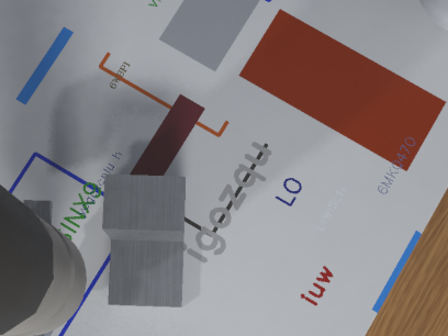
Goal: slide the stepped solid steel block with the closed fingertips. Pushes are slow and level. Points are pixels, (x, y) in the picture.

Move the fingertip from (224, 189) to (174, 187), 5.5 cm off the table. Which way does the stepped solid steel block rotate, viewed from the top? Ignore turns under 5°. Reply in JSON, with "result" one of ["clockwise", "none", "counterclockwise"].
{"result": "counterclockwise"}
